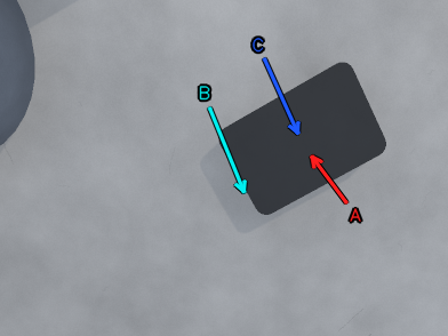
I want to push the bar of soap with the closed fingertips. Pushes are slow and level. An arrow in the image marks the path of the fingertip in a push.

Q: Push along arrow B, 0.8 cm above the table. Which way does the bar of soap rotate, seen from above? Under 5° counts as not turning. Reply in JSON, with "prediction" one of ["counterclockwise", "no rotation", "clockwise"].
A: {"prediction": "counterclockwise"}
